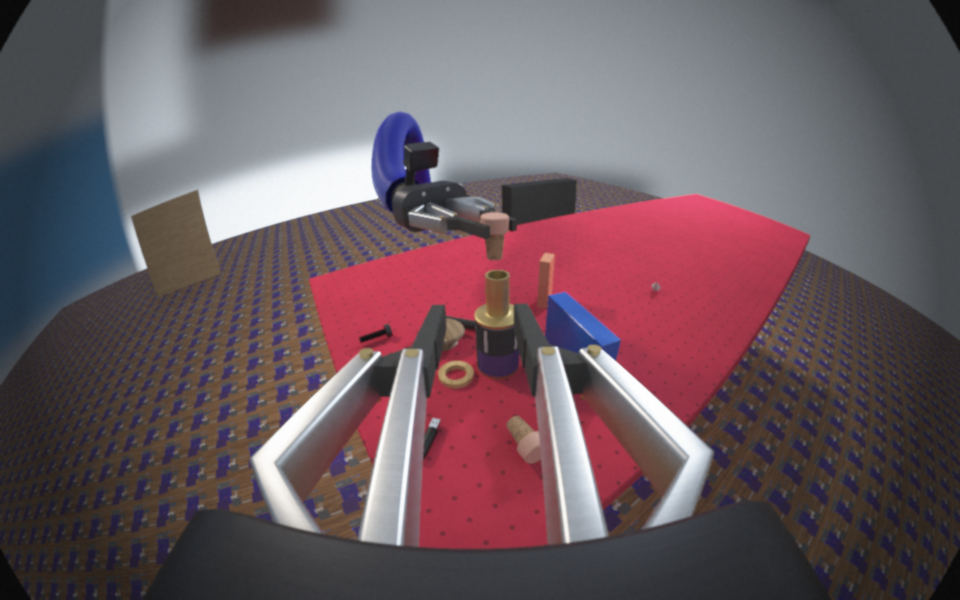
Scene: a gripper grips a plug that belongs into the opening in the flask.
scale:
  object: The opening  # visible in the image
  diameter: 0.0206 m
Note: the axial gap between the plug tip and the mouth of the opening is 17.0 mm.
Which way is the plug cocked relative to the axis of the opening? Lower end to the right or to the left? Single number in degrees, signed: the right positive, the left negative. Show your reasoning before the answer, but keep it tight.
Lower end at [494, 257]
30 mm back along its center line: [494, 229]
If it were straight, that would be at [493, 229]
The difference has a component of 0.6 px to the right
At about 1.02 px/mm, that's 0.6 / 1.02 = 0.6 mm
Its top leans asin(0.6 / 30) = 1° that way, so its lower end points to the left
Final answer: -1
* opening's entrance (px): [497, 274]
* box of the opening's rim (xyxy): [487, 270, 507, 279]
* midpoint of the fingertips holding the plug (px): [501, 229]
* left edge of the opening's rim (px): [487, 275]
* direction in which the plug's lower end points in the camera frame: [0.01, 0.88, 0.48]
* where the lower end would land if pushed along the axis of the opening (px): [494, 272]
